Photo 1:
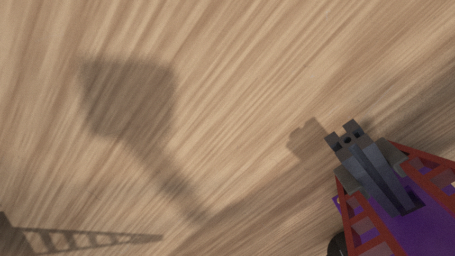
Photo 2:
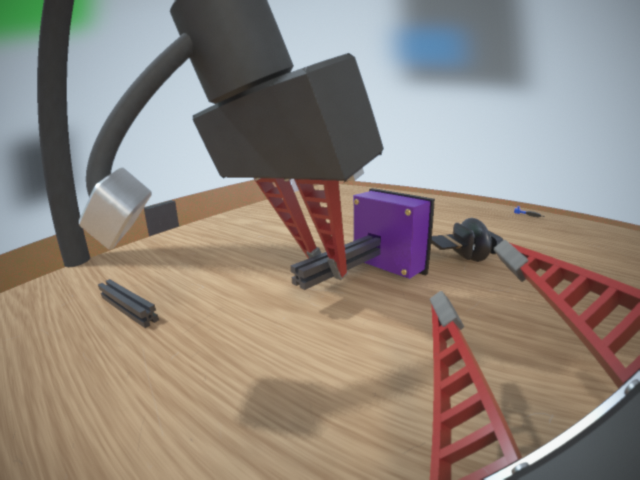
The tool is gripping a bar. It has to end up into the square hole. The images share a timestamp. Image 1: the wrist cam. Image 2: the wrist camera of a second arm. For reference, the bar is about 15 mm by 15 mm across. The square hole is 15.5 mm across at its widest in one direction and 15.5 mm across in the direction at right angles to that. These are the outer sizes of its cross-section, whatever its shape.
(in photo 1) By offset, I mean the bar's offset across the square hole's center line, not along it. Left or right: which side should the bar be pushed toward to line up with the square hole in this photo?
right
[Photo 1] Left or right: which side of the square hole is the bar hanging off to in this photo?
left
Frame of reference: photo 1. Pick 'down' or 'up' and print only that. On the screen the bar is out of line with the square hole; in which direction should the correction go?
up
